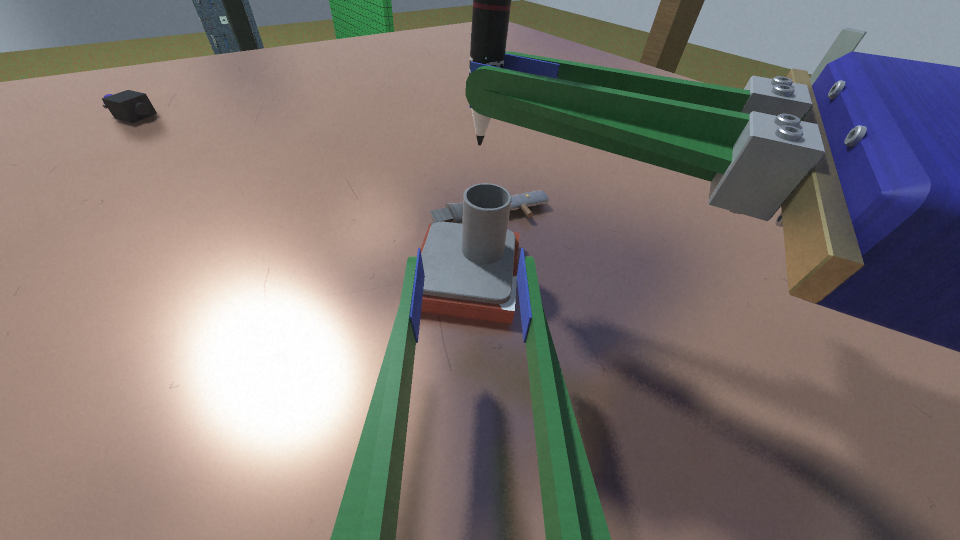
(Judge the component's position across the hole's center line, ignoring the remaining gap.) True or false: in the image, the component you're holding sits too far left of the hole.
True
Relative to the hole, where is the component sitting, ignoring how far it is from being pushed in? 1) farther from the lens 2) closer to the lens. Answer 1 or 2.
1
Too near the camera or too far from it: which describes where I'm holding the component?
Too far from it.
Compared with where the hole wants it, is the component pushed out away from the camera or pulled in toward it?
Pushed out
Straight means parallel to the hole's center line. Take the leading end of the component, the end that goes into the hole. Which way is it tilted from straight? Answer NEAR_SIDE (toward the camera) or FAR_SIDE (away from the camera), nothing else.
NEAR_SIDE
